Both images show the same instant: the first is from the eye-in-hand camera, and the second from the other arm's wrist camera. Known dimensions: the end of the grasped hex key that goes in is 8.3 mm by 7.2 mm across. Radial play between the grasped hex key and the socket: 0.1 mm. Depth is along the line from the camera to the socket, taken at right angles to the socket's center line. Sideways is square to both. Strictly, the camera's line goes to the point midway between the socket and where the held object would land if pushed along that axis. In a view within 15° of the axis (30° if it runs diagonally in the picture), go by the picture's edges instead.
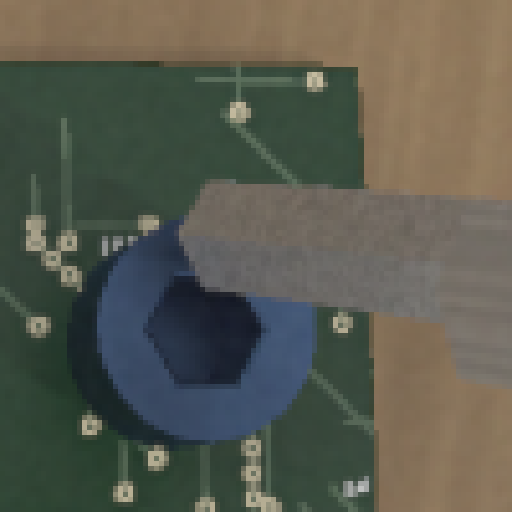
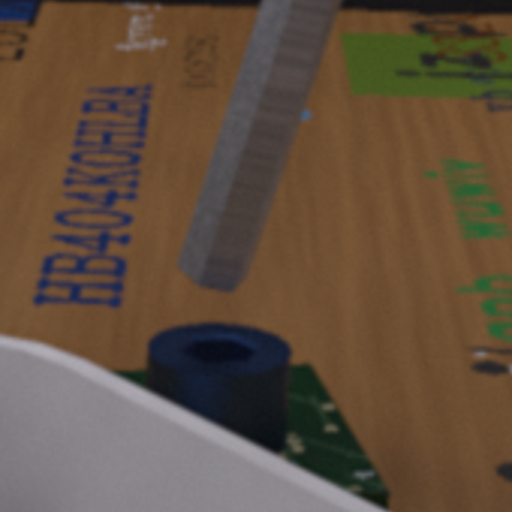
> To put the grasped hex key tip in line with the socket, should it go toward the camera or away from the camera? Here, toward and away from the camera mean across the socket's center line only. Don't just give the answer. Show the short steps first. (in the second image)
The second image: tip at (210, 275), socket at (219, 348)
The first image: tip at (228, 235), socket at (208, 328)
Let g be the gap along the axis, d the offset away from the second image's camera, and s the offset to the right in the second image
s ≈ -1.3 mm
In the second image it looks 8.2 mm out along the axis: 0.93 g + 0.37 d = 8.2
In the first image it looks -5.5 mm across the axis (down is positive): -0.86 d + 0.51 s = -5.5
Solving: g = 6.6 mm, d = 5.6 mm
Answer: Toward
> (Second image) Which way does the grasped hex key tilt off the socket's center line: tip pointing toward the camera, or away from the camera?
Away
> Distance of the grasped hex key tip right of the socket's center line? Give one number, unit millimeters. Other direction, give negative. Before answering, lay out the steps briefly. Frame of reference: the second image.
Tip at (210, 275), socket at (219, 348)
Gap along the axis ≈ 6.6 mm
Pushed straight in, it lands at (208, 329)
Its miss has a component of 11.6 px left
Scale that way ≈ 8.88 px/mm
Offset = 11.6 / 8.88 = 1.3 mm
Answer: -1.3
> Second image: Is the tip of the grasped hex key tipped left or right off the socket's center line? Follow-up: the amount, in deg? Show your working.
Tip at (210, 275)
30 mm back along its center line: (290, 35)
If it were straight, that would be at (220, 13)
The difference has a component of 70.0 px right
At about 9.38 px/mm, that's 70.0 / 9.38 = 7.5 mm
Its rear end leans asin(7.5 / 30) = 14° that way, so its tip points left
Answer: Left, 14 degrees
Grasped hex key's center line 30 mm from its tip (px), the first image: (474, 260)
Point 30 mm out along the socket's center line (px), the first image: (341, 278)
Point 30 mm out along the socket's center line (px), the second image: (230, 86)
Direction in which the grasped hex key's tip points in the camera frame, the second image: [-0.25, 0.83, 0.49]
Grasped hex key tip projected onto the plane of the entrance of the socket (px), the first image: (203, 247)
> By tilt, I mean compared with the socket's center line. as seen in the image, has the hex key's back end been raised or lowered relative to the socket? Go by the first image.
it's been lowered.
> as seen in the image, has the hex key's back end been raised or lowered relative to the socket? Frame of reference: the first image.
it's been lowered.
